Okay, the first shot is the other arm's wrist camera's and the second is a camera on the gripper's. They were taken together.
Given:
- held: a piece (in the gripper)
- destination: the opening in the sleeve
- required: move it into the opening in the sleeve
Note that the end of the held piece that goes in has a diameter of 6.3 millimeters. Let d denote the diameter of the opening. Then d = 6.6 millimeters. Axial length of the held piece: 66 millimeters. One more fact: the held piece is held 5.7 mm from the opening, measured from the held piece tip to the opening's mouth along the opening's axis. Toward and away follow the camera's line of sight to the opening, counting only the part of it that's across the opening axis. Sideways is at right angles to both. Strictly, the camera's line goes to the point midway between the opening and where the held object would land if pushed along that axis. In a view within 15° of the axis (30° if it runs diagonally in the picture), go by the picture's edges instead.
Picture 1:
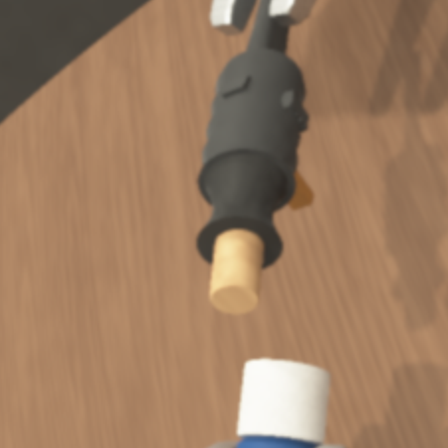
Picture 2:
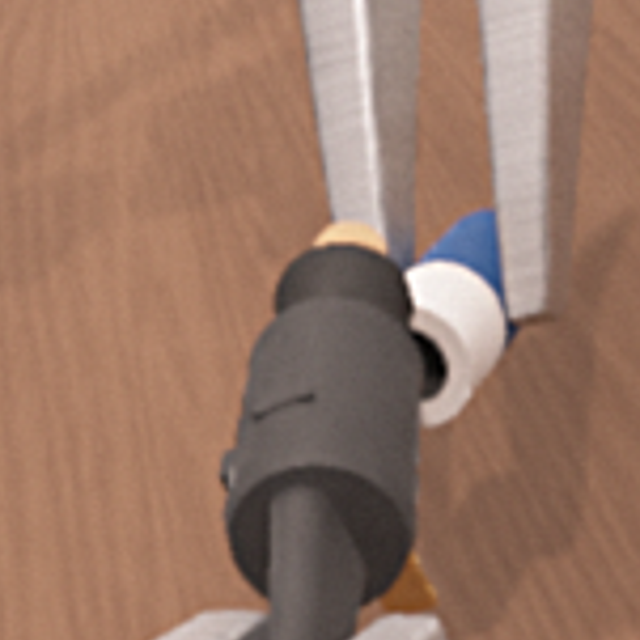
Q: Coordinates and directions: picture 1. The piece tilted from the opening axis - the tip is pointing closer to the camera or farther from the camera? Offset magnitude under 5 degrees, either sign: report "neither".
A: Closer

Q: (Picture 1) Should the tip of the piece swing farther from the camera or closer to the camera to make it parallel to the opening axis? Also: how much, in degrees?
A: Farther, 20 degrees

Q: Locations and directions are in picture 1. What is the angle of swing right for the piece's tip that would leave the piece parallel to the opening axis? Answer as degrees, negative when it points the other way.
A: -5

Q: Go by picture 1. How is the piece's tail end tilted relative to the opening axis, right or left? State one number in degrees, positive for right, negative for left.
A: -5

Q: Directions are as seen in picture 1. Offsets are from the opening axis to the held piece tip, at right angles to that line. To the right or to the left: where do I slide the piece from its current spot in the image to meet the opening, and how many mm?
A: To the right, 8.1 mm

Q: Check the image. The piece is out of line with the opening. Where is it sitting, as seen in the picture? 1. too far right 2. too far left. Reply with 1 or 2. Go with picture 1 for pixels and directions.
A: 2

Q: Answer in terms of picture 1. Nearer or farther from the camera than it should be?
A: nearer

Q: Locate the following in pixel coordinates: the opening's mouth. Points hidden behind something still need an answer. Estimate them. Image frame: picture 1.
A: [288, 370]

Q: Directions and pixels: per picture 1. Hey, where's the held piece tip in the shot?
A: [234, 300]

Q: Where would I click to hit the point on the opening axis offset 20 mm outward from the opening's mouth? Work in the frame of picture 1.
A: [309, 223]

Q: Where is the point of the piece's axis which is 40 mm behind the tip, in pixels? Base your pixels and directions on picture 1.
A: [264, 70]

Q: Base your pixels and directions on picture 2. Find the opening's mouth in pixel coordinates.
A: [410, 365]

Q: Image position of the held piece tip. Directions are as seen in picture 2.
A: [351, 253]

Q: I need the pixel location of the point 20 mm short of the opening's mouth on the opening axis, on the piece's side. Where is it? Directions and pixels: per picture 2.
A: [321, 473]

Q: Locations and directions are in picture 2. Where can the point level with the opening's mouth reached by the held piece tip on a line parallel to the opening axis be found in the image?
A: [377, 228]

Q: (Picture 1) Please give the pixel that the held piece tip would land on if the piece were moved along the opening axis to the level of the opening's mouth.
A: [227, 347]
